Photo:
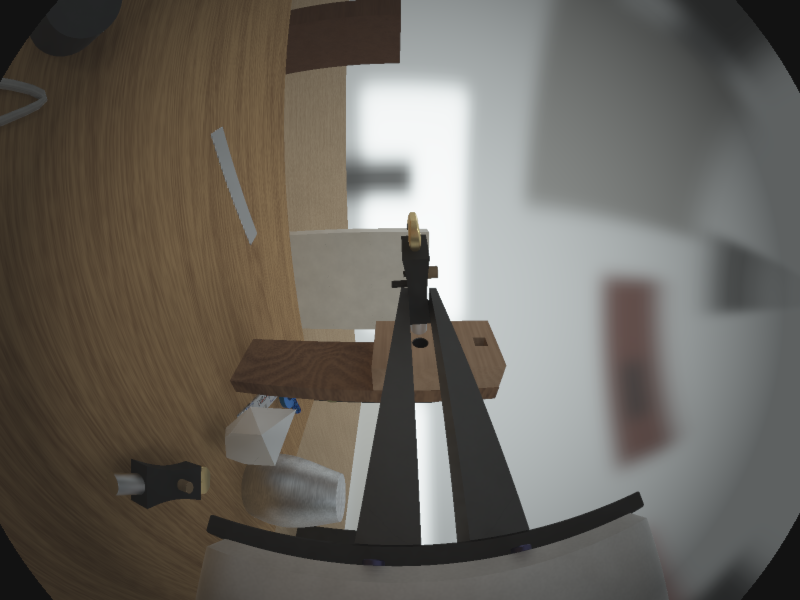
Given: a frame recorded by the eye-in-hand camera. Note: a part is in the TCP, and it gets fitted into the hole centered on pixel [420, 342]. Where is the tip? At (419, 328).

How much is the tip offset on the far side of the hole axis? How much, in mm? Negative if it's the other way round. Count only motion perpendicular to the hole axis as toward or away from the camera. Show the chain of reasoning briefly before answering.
Tip at (419, 328), hole at (420, 342)
Gap along the axis ≈ 21.8 mm
Pushed straight in, it lands at (417, 354)
Its miss has a component of 12.1 px nearer to the camera
Scale that way ≈ 0.97 px/mm
Offset = 12.1 / 0.97 = 12.5 mm
So: -12.5
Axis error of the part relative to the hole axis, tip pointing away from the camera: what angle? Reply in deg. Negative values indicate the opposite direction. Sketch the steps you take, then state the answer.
If it were straight, the part would be seen about 53° from end-on
It's seen about 40° from end-on
Its tail end leans 53 - 40 = 13° nearer to the camera, so its tip points further from the camera
So: 13
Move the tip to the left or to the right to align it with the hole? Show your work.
Tip at (419, 328), hole at (420, 342)
Gap along the axis ≈ 21.8 mm
Pushed straight in, it lands at (417, 354)
Its miss has a component of 2.1 px to the left
Scale that way ≈ 1.47 px/mm
Offset = 2.1 / 1.47 = 1.4 mm
So: Right
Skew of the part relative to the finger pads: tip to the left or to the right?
Right
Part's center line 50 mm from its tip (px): (415, 263)
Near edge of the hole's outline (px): (420, 347)
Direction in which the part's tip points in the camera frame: [0.09, 0.71, 0.70]
